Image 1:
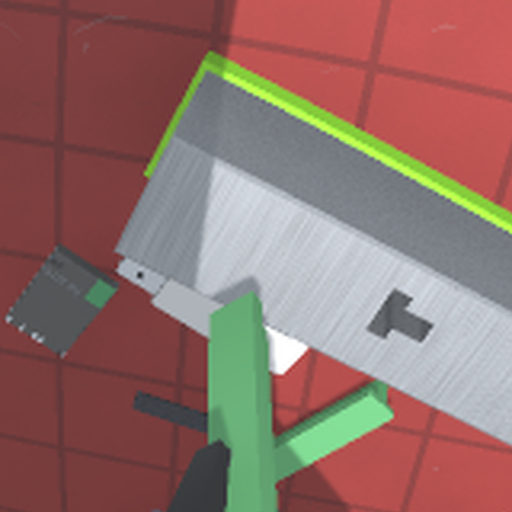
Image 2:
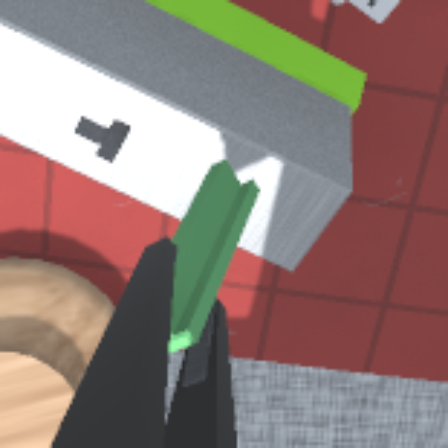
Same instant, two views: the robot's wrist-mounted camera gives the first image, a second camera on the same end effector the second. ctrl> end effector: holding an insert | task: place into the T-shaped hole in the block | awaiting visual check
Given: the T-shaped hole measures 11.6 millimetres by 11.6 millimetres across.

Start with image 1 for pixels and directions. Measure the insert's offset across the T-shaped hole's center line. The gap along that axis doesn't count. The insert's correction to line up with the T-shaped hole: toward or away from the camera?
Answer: Away
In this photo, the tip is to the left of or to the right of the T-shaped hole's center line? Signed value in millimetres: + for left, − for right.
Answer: 31.6
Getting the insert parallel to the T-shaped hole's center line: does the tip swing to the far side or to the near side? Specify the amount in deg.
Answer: far side, 6 degrees
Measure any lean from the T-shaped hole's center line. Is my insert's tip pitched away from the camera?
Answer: No.
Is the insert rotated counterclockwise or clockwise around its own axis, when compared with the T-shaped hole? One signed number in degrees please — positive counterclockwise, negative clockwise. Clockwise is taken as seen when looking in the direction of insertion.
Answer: -30
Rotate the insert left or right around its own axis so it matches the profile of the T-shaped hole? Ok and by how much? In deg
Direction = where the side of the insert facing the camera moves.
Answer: left, 30 degrees
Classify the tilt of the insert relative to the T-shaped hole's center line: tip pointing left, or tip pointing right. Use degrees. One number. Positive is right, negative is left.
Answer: -8
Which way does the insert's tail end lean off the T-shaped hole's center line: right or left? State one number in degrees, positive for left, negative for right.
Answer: -8
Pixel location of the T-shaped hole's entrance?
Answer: x=403, y=321
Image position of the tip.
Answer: x=245, y=317
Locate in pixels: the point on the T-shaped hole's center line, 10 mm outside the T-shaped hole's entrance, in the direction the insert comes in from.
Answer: x=403, y=348
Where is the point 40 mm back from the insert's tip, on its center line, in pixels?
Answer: x=249, y=464
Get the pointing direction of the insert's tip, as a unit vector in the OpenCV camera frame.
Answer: [-0.13, -0.69, 0.72]
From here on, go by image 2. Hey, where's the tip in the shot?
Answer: x=230, y=179
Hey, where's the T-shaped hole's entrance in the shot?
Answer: x=99, y=134
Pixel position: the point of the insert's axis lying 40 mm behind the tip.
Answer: x=184, y=276
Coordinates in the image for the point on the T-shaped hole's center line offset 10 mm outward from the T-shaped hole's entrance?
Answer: x=91, y=158
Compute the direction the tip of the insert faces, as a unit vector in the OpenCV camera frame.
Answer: [0.13, -0.49, 0.86]
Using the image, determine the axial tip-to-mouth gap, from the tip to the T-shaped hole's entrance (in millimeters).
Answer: 8.8 mm
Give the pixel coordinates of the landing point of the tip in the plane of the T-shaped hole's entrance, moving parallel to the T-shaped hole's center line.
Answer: x=233, y=157
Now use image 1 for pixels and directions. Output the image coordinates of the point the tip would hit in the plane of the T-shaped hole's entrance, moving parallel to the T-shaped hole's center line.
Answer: x=250, y=295
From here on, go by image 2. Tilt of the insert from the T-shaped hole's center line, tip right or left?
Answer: right
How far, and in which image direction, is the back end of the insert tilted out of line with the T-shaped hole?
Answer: 9° to the left
